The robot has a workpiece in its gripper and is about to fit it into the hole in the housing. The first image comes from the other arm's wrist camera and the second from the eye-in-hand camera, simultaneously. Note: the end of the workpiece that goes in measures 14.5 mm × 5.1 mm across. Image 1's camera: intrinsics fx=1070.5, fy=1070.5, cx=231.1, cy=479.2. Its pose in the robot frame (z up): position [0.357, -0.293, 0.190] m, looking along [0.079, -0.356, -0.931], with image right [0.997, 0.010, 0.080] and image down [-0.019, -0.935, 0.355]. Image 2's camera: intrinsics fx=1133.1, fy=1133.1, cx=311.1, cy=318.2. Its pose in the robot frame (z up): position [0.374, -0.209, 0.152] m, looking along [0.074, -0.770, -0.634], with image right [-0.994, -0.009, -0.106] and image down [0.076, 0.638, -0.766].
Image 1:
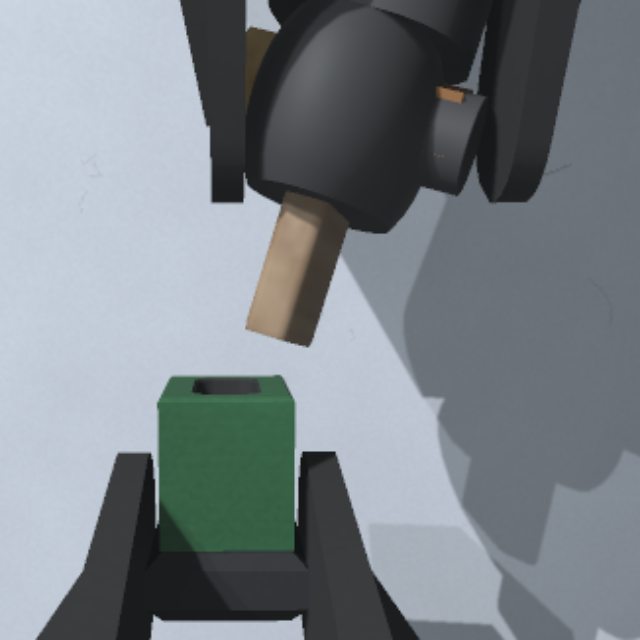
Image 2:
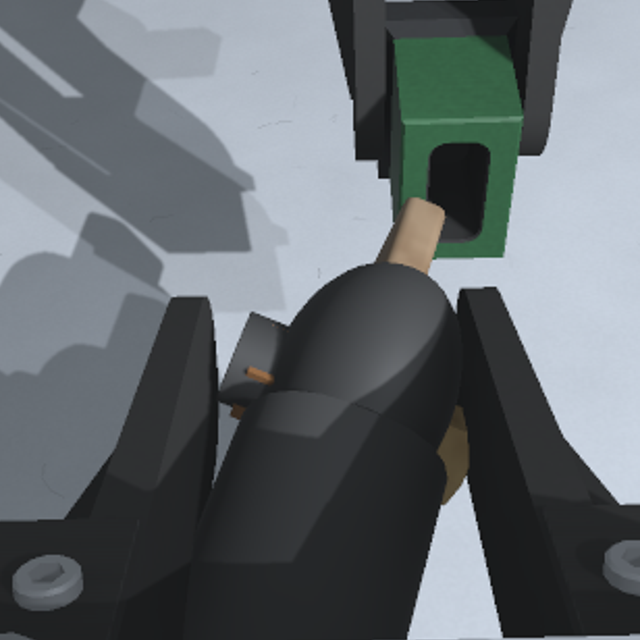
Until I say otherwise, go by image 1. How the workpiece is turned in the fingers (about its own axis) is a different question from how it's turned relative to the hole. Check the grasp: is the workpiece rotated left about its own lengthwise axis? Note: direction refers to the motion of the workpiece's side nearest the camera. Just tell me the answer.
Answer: Yes

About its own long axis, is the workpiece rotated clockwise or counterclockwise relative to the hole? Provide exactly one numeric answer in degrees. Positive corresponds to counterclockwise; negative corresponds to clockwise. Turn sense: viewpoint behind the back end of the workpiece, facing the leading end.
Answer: -17

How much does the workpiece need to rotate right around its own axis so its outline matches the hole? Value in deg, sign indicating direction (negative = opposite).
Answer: +17
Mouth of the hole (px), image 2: [456, 195]
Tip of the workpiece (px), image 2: [409, 237]
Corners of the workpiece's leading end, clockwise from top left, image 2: [409, 194], [447, 209], [410, 276], [374, 262]
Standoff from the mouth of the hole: 5 mm
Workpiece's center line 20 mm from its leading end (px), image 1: [332, 165]

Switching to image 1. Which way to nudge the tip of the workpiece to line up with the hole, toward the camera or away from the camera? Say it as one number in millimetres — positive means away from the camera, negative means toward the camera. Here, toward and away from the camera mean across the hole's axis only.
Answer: -2

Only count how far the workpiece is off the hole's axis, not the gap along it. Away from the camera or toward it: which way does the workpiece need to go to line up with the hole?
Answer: toward
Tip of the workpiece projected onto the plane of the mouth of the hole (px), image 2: [407, 208]
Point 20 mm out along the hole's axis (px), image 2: [472, 317]
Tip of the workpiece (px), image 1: [278, 338]
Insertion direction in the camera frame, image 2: [-0.01, -0.76, 0.65]
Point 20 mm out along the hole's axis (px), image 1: [225, 203]

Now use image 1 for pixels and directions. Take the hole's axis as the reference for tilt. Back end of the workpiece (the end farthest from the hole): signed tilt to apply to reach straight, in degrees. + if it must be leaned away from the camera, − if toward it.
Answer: -3°

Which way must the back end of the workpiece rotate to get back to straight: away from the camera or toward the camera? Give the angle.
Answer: Toward the camera, 3°
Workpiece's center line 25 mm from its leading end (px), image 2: [356, 400]
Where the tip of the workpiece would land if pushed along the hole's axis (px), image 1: [278, 383]
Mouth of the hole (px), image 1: [226, 385]
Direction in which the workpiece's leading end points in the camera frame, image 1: [-0.29, 0.94, 0.15]

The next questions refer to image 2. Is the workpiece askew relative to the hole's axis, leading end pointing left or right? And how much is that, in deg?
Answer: Right, 17 deg

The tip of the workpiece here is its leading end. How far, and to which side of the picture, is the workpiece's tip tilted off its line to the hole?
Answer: 17° to the right
